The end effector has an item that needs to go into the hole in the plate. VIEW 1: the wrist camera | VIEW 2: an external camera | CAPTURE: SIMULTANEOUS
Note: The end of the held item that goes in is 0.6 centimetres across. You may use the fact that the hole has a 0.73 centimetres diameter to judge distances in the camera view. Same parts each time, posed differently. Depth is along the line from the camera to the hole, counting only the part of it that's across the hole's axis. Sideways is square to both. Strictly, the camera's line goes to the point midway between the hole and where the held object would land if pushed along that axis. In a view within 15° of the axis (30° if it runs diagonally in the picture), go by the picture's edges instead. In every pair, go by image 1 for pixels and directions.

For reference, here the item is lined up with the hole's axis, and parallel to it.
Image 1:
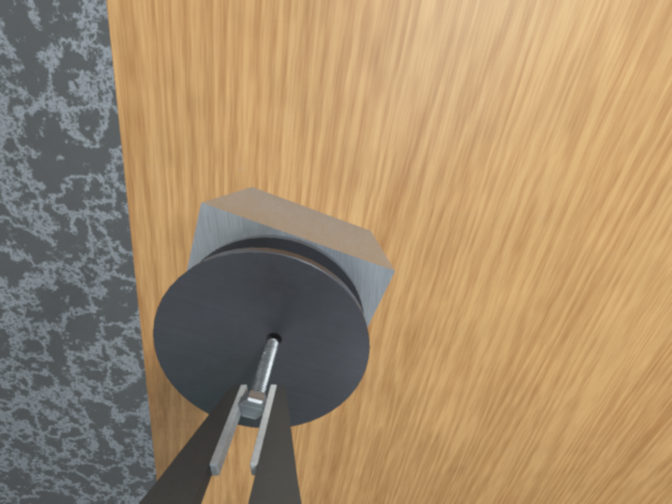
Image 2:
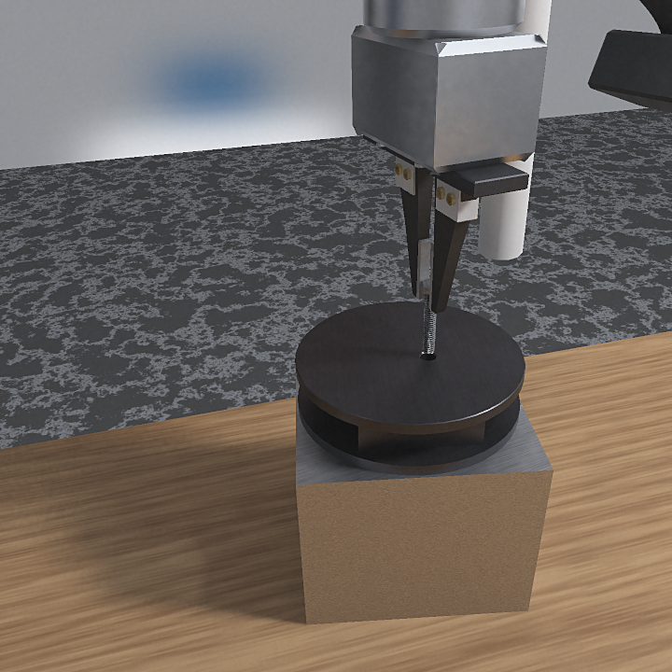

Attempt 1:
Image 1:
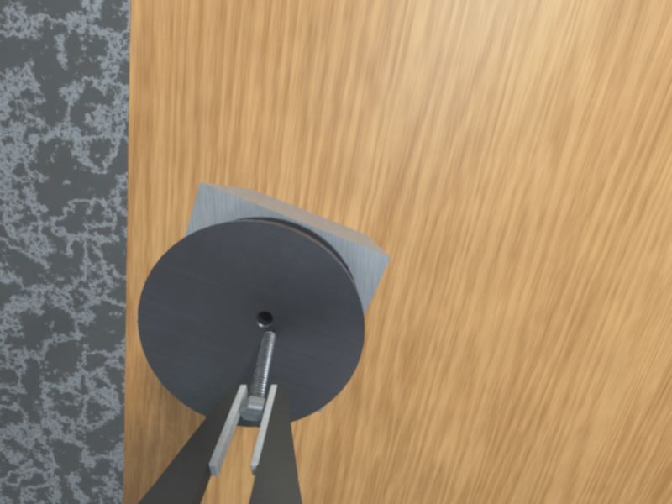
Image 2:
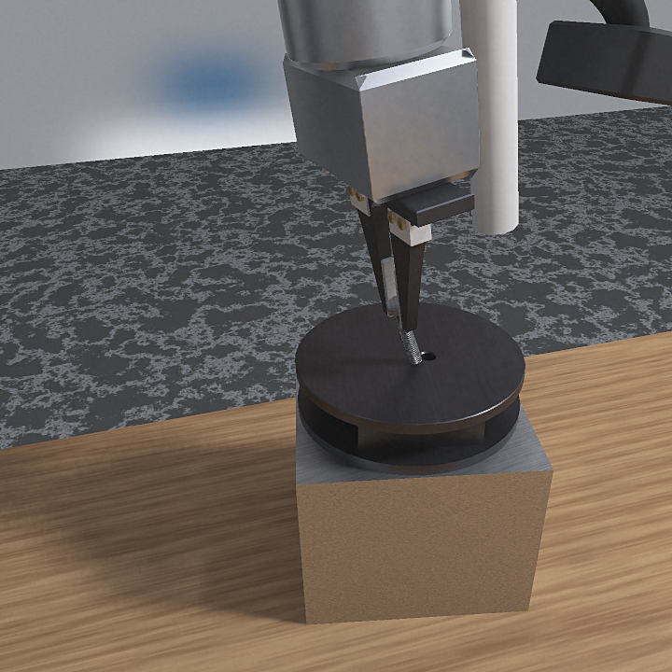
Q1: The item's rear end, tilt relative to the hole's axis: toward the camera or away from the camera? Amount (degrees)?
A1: 17 degrees away
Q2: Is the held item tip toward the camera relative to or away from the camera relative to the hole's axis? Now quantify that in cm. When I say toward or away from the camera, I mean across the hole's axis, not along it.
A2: 0.63 cm away
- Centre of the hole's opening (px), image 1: (264, 319)
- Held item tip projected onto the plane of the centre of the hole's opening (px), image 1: (270, 334)

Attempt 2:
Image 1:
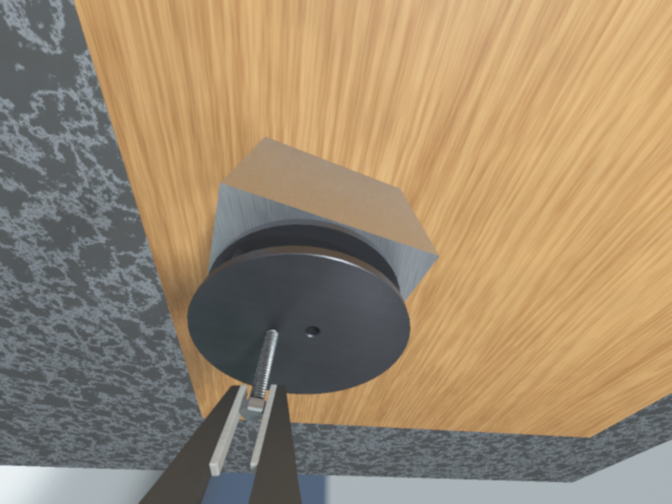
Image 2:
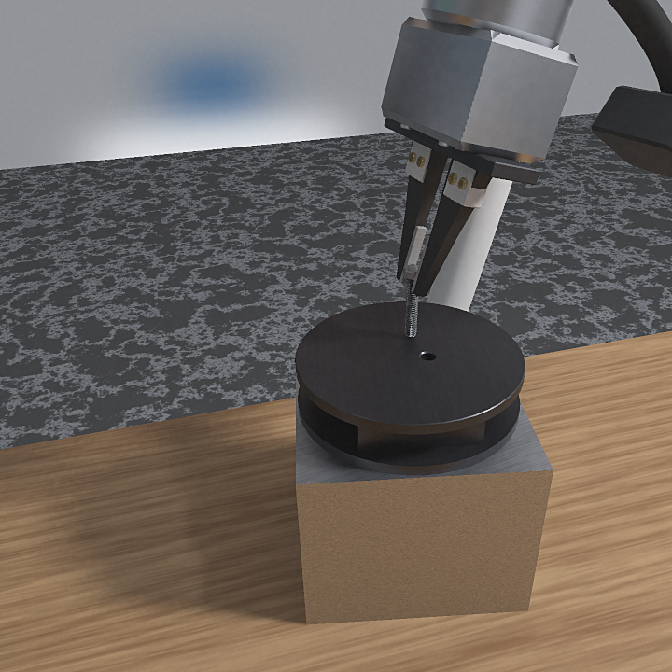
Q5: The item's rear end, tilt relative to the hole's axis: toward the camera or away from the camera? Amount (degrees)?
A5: 1 degree toward
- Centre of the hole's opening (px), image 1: (312, 331)
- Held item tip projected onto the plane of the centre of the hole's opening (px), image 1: (273, 330)

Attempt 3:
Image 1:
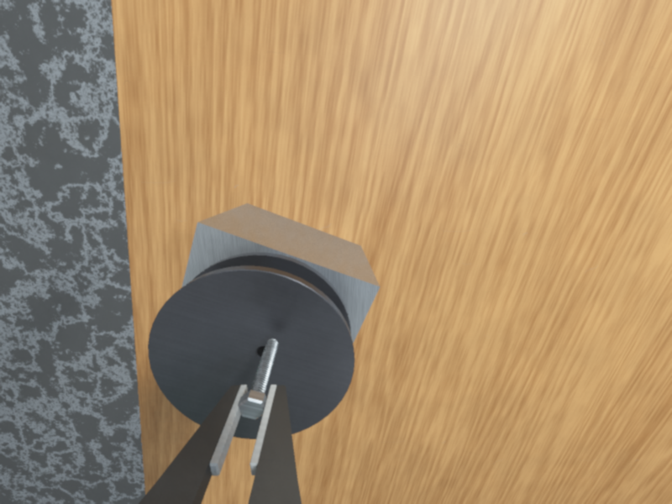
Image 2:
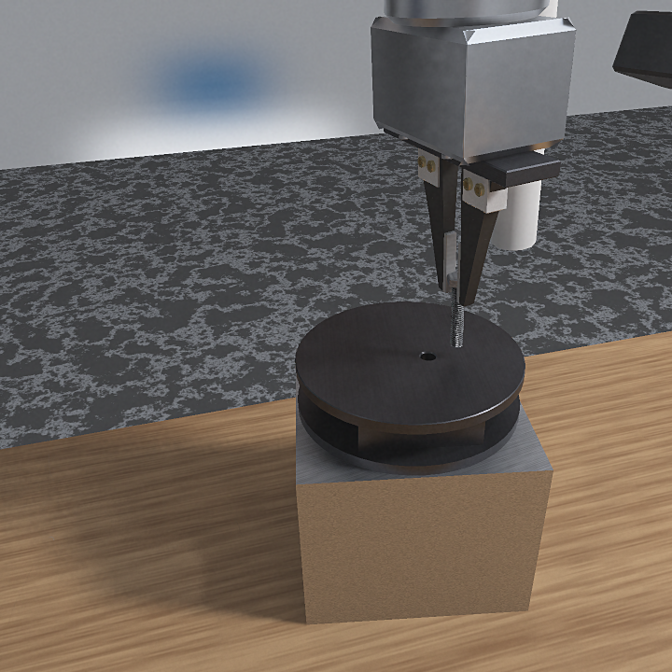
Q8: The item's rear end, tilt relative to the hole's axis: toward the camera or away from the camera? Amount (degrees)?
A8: 2 degrees away
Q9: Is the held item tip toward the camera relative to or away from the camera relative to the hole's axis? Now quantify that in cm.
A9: 1.27 cm toward
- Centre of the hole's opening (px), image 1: (263, 352)
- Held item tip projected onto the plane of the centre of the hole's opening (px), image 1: (275, 334)

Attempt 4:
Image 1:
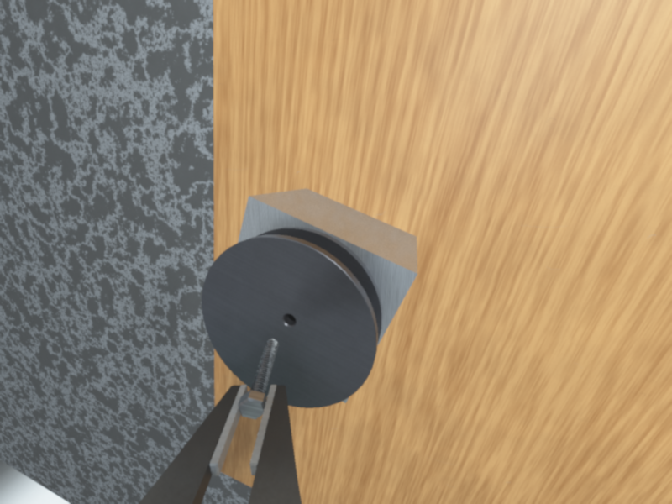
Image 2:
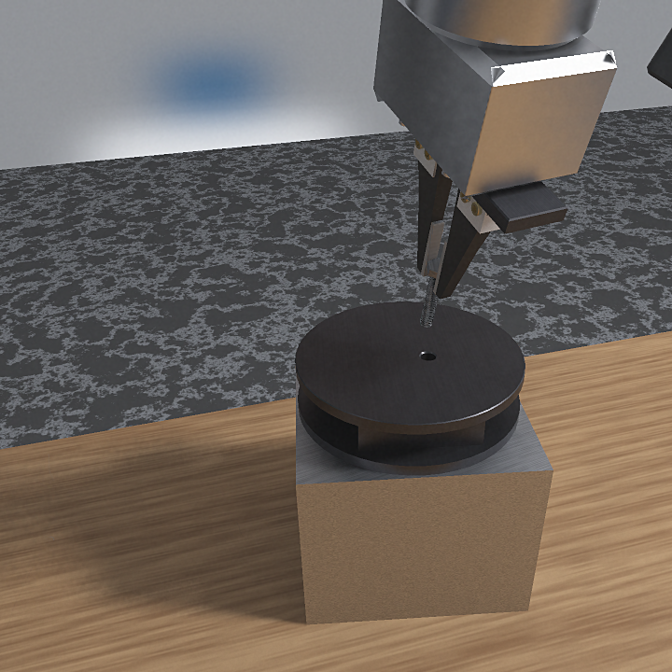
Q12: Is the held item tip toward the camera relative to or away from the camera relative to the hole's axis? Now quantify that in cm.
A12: 0.17 cm away
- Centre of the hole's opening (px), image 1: (289, 320)
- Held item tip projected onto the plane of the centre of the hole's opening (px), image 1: (289, 323)

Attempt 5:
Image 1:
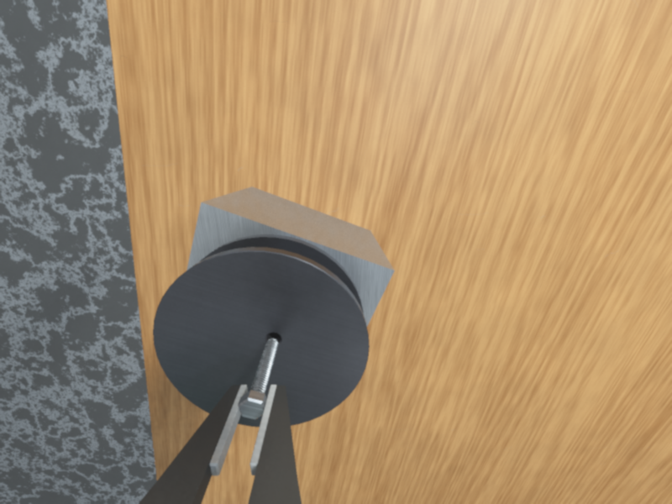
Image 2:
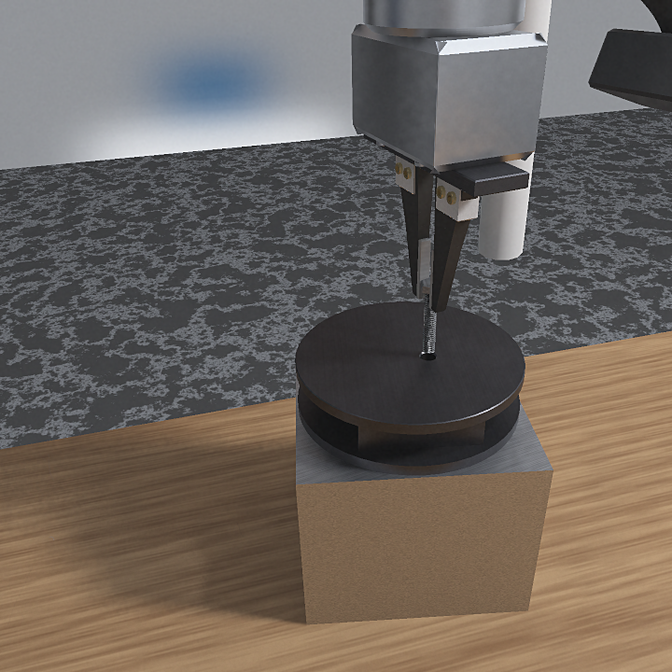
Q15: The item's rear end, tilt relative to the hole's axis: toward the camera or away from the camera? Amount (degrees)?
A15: 0 degrees
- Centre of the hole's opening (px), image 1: (273, 339)
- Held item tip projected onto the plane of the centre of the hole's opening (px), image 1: (273, 339)
